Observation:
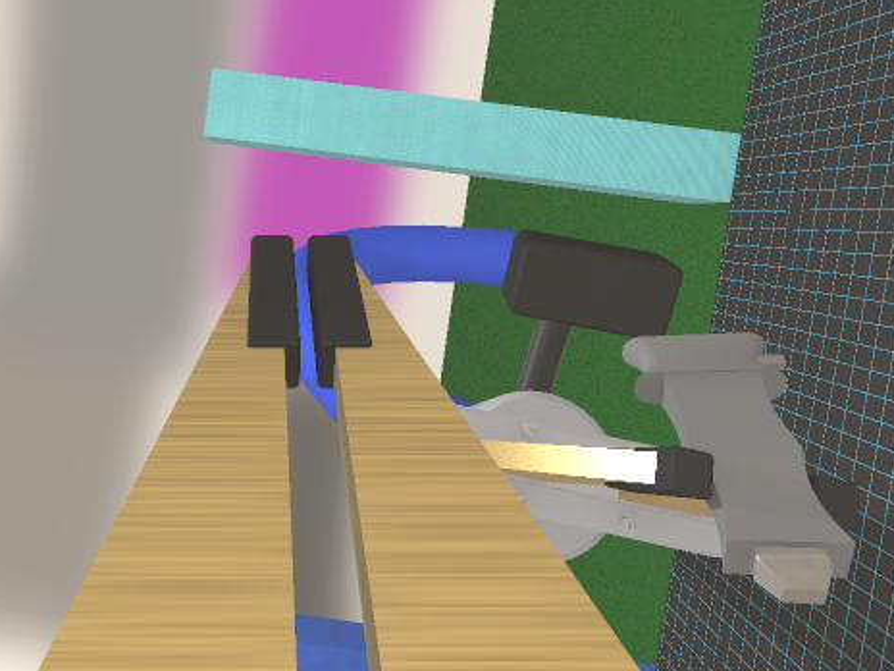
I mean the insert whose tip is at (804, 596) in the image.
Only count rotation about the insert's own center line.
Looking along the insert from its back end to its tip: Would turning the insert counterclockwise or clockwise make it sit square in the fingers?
counterclockwise
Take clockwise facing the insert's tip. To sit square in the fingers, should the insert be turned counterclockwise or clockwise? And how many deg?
17 degrees clockwise
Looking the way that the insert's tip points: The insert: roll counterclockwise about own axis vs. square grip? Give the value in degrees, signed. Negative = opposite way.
-17
